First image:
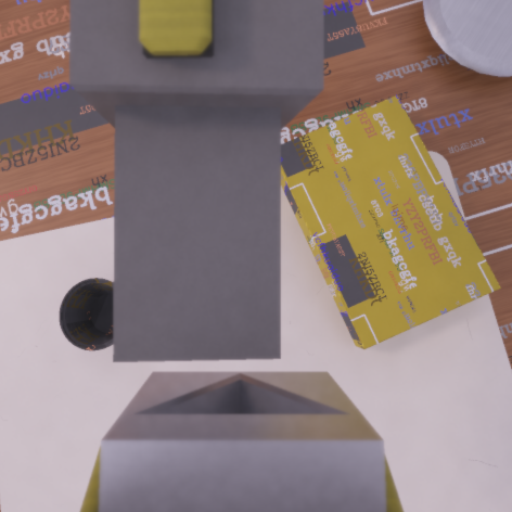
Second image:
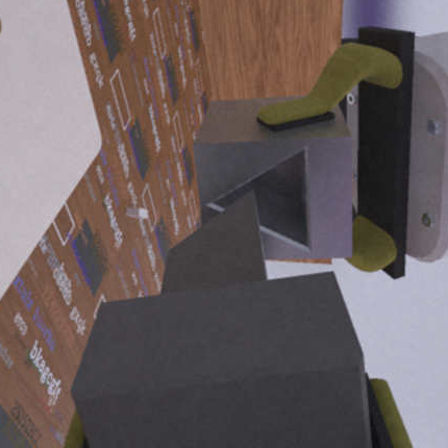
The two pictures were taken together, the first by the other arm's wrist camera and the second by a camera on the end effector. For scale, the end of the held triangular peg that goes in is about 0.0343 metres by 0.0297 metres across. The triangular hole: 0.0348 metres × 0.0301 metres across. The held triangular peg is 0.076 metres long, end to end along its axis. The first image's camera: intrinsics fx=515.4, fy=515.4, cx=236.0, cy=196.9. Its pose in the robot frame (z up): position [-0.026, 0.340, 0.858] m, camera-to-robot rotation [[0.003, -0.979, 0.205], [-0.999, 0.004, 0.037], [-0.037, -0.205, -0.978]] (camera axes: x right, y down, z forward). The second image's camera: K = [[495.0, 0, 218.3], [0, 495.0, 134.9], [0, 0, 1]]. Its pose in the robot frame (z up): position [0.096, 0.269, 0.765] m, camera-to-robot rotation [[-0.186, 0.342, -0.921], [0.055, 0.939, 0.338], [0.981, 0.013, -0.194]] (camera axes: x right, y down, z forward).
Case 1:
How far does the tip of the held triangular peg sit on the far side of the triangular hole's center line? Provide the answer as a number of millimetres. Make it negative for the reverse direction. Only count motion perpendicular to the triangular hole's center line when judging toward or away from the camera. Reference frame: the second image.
11.4
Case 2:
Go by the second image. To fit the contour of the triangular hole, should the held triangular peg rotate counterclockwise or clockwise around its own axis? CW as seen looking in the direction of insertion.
Clockwise
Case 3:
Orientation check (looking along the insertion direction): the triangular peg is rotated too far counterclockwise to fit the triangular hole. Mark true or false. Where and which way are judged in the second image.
True
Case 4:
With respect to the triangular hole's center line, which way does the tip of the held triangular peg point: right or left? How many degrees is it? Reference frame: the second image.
Left, 5.5 degrees
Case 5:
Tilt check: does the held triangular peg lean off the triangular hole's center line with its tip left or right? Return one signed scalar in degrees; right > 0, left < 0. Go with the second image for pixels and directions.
-5.5
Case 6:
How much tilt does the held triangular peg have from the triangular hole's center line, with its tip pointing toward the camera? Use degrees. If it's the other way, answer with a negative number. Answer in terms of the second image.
-0.8
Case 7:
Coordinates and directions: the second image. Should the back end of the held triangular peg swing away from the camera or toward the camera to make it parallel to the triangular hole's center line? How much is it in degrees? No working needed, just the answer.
Away, 0.8 degrees
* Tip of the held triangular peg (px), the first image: x=197, y=347
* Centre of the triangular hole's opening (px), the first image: x=241, y=397
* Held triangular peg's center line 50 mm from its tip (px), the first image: x=198, y=125
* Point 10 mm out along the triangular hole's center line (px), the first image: x=241, y=345
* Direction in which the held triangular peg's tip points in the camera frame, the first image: [0.00, 1.00, -0.02]
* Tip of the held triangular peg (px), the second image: x=230, y=241
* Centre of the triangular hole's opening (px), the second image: x=274, y=202
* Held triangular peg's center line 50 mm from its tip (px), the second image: x=233, y=365
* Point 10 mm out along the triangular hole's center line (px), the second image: x=274, y=218
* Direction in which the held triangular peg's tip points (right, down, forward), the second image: [0.01, -0.33, 0.94]
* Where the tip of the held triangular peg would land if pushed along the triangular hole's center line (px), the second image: x=231, y=230
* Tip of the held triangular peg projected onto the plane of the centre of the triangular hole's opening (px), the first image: x=197, y=380
